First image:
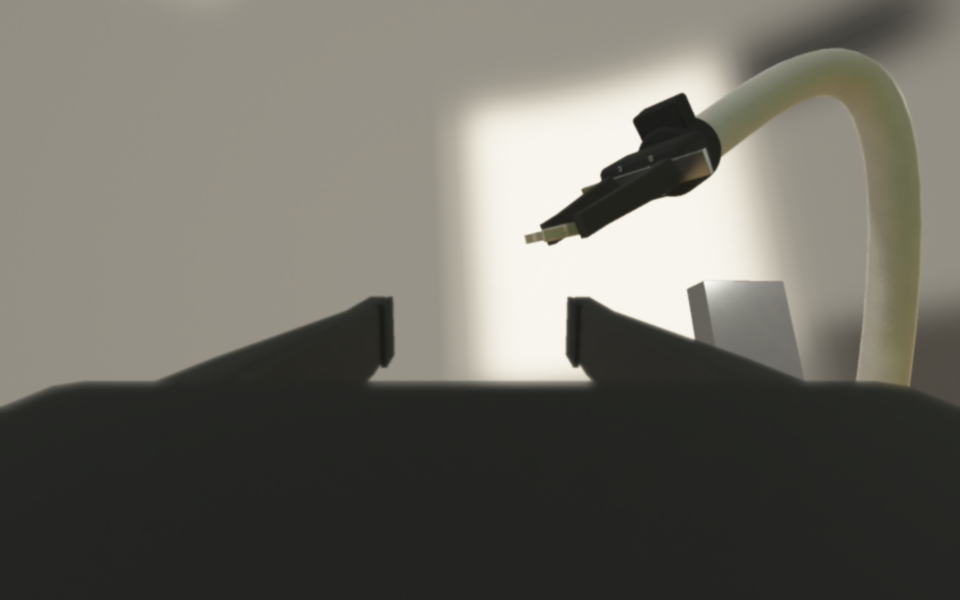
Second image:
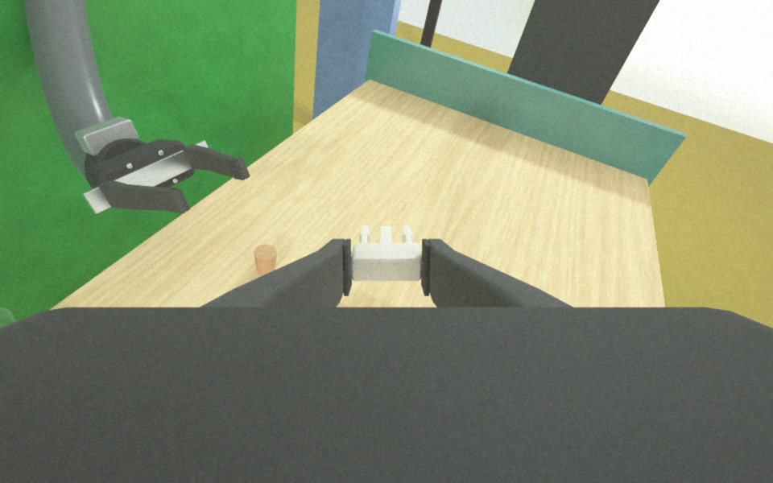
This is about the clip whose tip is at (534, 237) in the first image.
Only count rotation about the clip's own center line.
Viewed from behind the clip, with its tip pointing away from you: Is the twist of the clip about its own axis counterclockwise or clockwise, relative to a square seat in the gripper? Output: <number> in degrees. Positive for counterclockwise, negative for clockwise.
0
